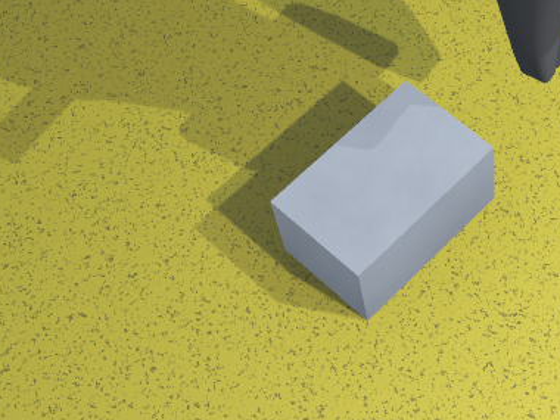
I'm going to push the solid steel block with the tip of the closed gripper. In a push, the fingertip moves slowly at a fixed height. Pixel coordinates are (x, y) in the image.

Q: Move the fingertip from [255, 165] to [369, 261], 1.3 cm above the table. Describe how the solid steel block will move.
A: It slides, and turns counterclockwise by about 45° (seen from above).
